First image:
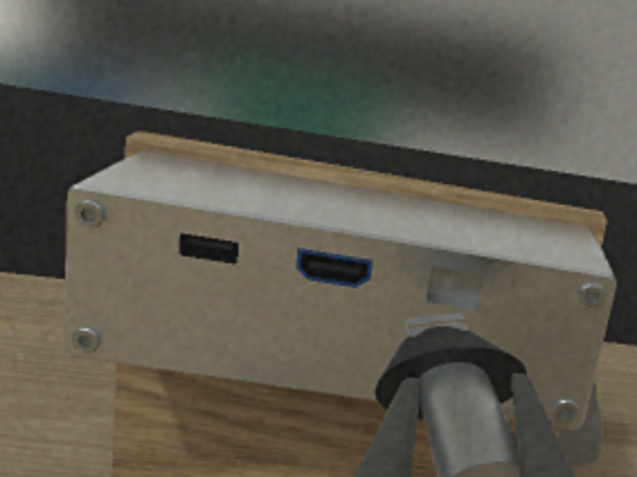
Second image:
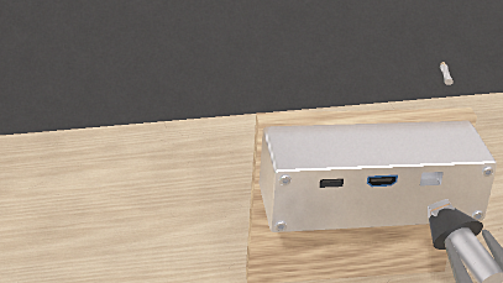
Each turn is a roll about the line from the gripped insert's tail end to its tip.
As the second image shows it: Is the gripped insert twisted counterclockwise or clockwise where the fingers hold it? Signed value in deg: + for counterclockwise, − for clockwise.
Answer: 0
